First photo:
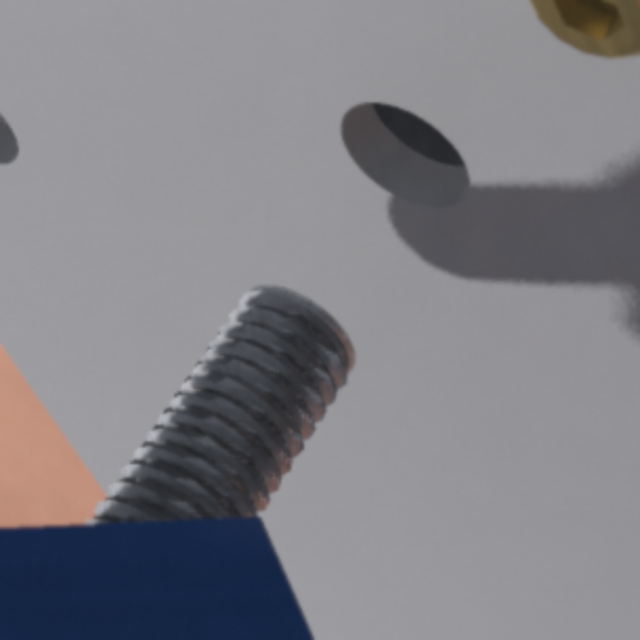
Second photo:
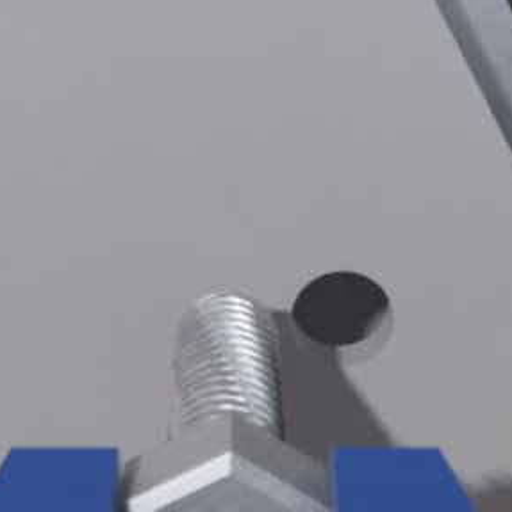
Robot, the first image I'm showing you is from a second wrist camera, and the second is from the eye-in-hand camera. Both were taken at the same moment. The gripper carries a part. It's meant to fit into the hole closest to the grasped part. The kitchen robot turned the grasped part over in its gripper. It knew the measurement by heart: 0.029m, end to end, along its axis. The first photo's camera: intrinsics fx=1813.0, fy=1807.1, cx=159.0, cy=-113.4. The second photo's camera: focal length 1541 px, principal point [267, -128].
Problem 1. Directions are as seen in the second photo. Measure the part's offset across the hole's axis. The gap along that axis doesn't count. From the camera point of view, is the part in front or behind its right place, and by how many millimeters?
In front, 3.2 mm

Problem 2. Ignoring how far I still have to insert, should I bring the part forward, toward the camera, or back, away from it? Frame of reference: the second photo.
I should bring it back.

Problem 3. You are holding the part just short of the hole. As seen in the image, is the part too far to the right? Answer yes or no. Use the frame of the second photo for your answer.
No
